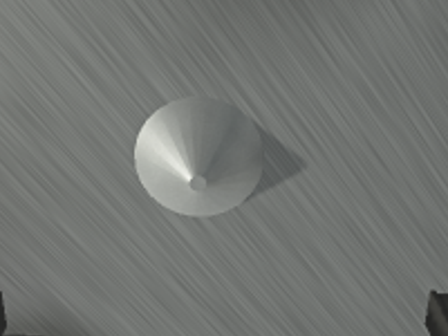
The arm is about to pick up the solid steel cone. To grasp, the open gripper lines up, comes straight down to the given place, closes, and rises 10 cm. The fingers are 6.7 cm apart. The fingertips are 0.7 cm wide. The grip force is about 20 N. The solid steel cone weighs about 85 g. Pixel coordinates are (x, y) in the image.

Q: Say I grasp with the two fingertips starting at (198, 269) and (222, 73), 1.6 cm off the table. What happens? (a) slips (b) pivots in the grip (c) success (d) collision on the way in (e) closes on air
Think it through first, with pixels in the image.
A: Way in: clear.
The fingers overlap it by 0.4 cm from their tips.
They meet a corner or a slope.
That's too steep for friction to hold.
Answer: a
